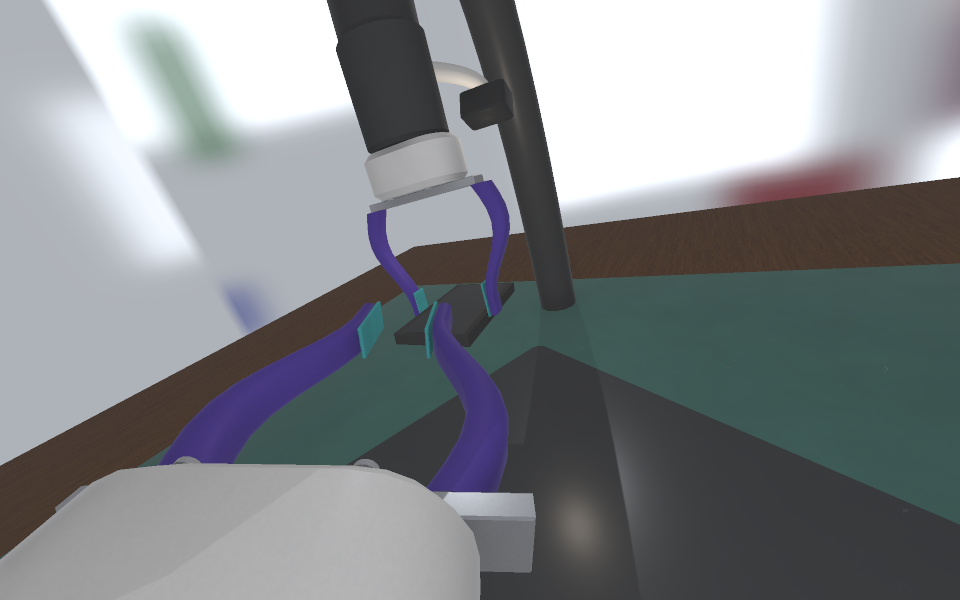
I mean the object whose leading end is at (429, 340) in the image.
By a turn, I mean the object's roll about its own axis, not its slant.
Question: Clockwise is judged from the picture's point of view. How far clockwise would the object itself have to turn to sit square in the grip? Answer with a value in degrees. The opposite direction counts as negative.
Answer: -5
